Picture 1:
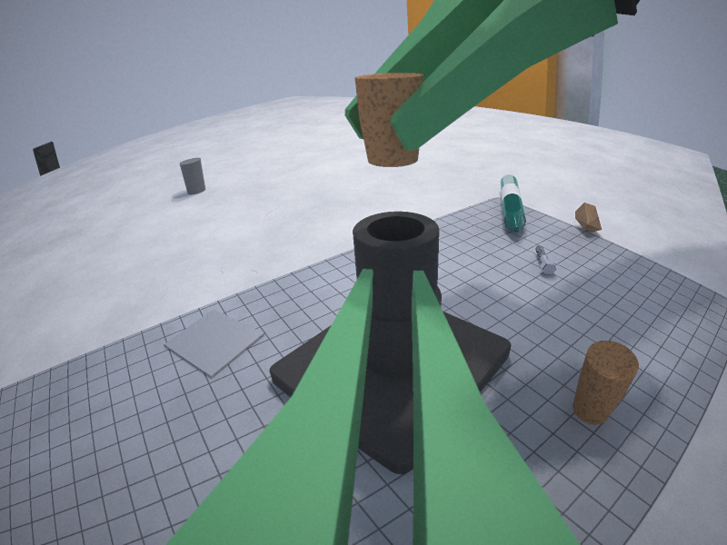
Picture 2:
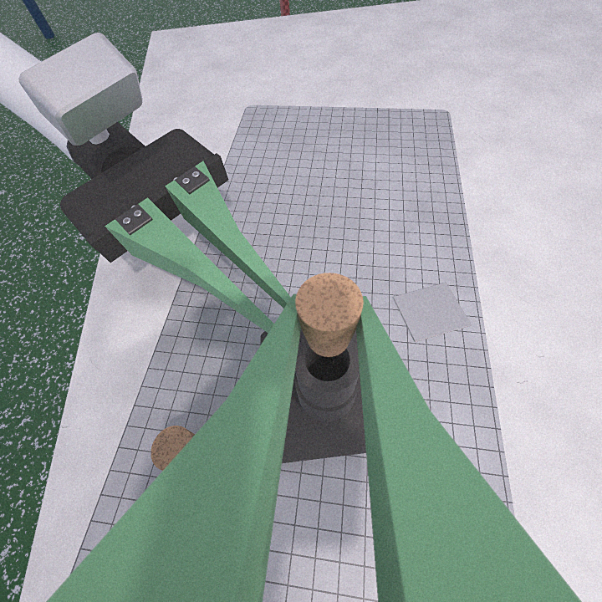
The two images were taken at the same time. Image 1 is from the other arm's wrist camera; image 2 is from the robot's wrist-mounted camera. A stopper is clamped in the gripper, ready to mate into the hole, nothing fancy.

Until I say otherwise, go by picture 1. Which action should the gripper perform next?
It's lined up and straight, so guide it straight in.
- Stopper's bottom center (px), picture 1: [392, 159]
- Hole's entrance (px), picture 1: [395, 227]
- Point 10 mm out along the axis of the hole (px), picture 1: [395, 204]
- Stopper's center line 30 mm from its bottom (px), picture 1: [389, 80]
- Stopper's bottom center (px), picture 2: [328, 336]
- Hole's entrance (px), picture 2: [327, 359]
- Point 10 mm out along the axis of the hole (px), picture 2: [327, 352]
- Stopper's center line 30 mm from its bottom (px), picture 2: [329, 302]
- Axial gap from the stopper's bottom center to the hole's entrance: 28.3 mm
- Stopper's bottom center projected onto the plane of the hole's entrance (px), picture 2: [327, 358]
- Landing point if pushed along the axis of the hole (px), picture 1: [395, 227]

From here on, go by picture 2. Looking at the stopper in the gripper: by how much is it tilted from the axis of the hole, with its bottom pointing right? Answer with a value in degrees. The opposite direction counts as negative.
0
